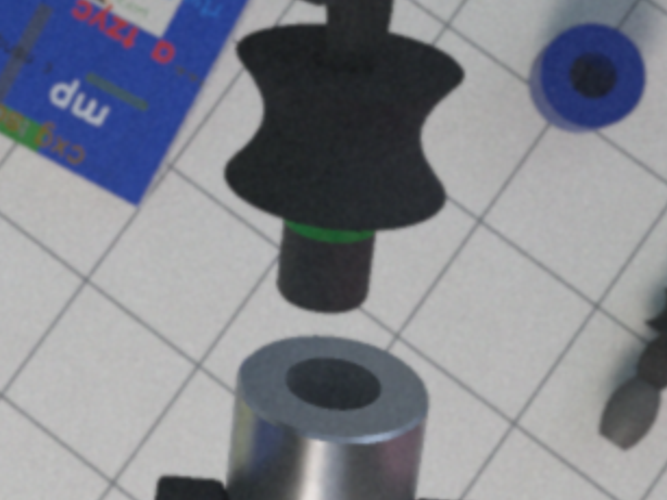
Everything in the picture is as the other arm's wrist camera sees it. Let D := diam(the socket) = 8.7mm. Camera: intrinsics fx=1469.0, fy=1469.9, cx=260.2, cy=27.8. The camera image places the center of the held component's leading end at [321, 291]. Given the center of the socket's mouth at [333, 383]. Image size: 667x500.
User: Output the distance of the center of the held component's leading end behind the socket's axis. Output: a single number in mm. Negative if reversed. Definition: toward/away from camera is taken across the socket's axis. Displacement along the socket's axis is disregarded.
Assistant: -5
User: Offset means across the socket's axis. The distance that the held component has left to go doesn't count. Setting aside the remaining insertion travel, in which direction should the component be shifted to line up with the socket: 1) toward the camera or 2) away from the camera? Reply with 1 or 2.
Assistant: 2
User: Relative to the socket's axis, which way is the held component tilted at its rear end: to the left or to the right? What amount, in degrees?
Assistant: 0.0°
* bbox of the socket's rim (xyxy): [285, 357, 381, 410]
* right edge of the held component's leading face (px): [368, 298]
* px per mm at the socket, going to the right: 11.1
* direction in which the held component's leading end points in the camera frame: [-0.09, 0.95, 0.31]
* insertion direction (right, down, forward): [-0.09, 0.95, 0.31]
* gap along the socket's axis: 11 mm
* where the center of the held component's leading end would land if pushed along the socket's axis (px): [307, 408]
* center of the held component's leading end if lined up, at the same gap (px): [347, 269]
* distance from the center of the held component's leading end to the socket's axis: 5 mm
